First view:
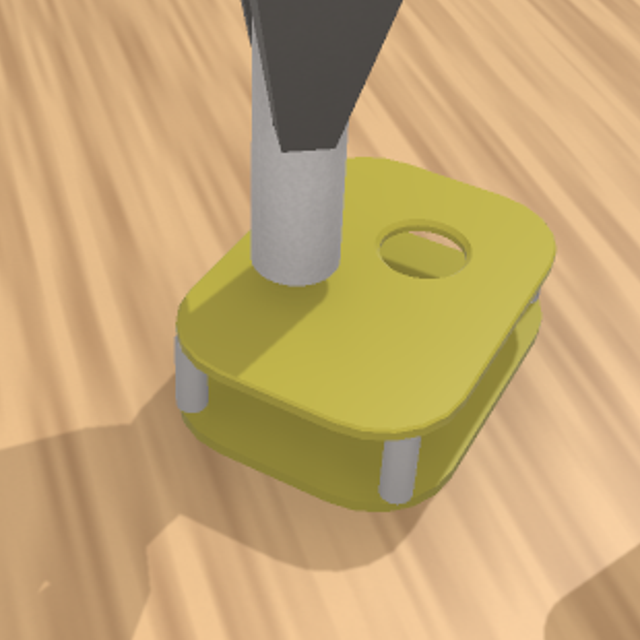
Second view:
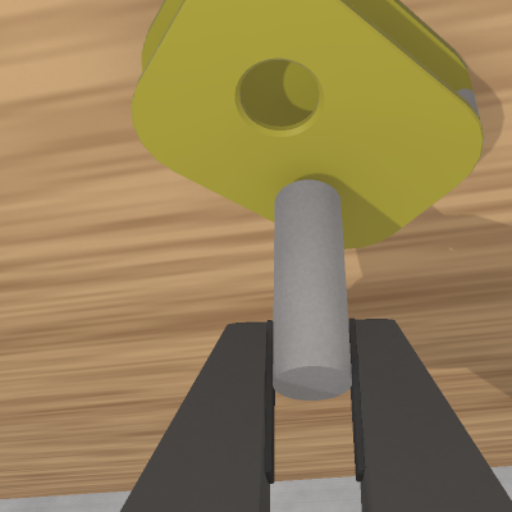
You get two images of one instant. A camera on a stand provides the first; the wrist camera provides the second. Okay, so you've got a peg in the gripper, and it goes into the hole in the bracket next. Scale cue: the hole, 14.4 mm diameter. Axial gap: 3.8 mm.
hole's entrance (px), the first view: (423, 247)
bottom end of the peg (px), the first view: (295, 257)
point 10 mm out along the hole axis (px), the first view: (429, 198)
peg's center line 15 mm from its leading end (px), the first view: (298, 178)
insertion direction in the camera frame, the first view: [-0.05, 0.78, 0.63]
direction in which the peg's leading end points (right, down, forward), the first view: [-0.03, 0.77, 0.63]
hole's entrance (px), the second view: (279, 100)
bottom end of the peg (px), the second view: (307, 204)
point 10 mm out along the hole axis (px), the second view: (279, 138)
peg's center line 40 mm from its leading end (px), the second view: (312, 375)
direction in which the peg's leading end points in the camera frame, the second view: [-0.02, -0.88, 0.47]
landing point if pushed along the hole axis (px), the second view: (307, 191)
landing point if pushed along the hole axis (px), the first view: (294, 275)
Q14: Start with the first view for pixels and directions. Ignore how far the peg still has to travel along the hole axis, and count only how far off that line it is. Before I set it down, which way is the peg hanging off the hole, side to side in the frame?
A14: Left
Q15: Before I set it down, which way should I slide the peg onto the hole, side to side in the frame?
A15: Right
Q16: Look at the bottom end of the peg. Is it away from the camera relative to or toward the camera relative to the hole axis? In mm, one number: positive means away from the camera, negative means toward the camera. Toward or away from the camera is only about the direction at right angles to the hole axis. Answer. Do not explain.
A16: -10
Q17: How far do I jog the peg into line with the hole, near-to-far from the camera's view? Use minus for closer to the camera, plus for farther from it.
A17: +10 mm
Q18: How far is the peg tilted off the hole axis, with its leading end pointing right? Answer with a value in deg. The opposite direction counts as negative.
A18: 0.7
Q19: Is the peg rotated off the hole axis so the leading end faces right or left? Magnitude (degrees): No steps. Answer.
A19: right, 0.7 degrees
